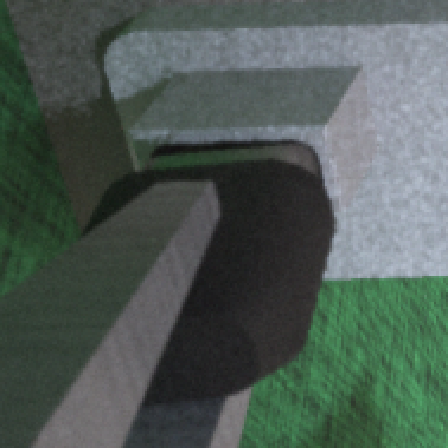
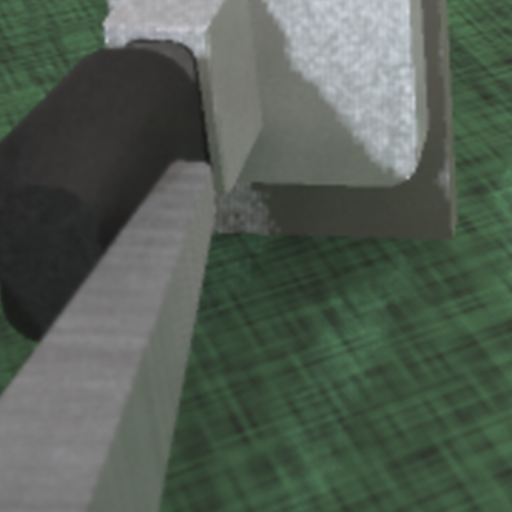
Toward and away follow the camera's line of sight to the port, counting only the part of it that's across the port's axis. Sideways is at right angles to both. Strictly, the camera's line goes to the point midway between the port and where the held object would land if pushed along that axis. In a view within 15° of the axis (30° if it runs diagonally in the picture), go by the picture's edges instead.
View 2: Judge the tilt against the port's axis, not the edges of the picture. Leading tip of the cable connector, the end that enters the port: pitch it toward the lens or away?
Toward the lens

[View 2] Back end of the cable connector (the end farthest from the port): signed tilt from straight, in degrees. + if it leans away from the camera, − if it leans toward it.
-7°

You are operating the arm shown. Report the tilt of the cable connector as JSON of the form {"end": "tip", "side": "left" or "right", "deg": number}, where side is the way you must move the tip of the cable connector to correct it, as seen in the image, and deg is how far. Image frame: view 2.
{"end": "tip", "side": "left", "deg": 3}

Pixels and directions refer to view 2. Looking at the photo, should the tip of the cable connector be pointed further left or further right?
It should be pointed further left.

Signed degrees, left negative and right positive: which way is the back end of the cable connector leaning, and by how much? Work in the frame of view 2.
-3°
